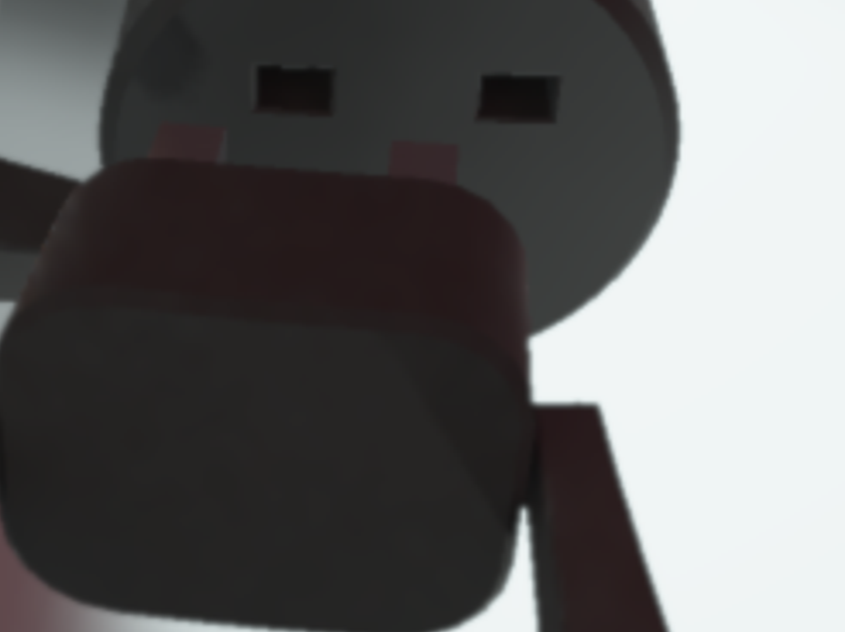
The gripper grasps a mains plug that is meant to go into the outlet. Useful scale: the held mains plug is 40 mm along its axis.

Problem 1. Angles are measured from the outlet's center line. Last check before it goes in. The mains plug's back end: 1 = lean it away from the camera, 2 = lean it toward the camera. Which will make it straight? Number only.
1
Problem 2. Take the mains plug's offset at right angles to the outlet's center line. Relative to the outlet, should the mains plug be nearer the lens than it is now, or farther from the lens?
Nearer
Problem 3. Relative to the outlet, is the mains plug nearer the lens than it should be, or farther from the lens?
Farther
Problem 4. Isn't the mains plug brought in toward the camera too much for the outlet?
No
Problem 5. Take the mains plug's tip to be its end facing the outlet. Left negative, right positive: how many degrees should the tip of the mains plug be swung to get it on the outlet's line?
-3°
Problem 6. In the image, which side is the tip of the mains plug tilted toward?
Right
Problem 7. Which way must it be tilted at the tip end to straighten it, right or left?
left
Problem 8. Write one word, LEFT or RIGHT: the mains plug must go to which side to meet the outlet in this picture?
RIGHT
